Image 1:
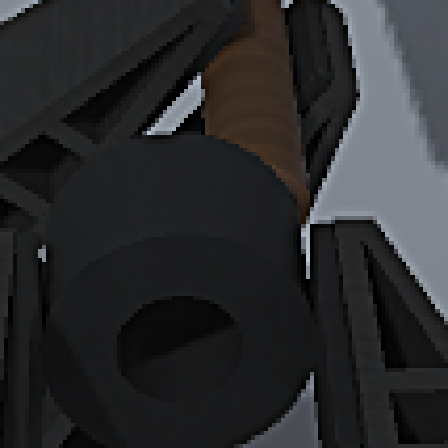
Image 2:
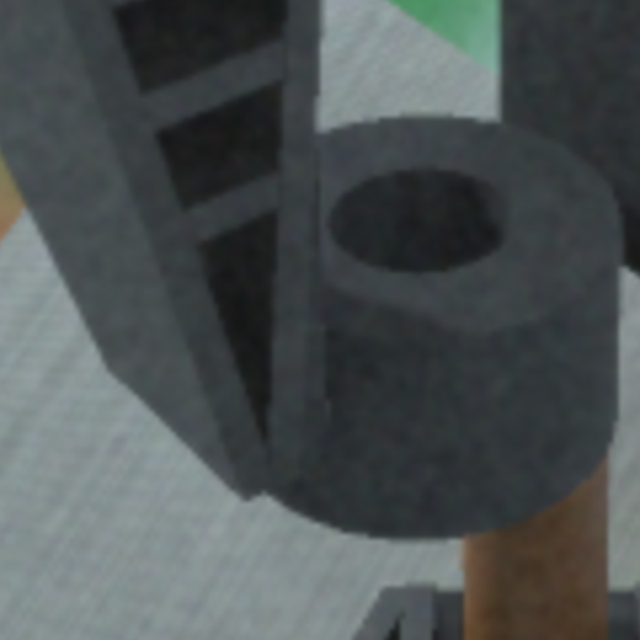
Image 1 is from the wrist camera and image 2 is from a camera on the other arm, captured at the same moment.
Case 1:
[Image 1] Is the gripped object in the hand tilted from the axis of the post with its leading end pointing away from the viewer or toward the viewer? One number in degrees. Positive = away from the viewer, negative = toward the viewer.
1
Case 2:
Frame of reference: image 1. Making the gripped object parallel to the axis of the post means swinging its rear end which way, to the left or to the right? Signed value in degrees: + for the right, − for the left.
-1
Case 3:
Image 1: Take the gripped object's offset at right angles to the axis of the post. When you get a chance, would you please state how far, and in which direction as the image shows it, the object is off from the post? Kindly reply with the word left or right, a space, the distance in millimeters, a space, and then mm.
left 7 mm
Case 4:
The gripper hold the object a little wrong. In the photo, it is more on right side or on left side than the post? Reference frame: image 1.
Left side
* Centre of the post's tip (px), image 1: (261, 216)
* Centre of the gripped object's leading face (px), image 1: (172, 238)
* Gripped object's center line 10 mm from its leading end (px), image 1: (178, 338)
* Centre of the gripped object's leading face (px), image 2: (424, 412)
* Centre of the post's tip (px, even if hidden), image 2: (535, 401)
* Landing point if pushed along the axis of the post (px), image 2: (424, 453)
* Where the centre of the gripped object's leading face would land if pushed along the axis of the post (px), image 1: (171, 215)
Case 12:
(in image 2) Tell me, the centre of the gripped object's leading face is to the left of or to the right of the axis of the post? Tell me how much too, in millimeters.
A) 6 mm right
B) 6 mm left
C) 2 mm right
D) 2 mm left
B
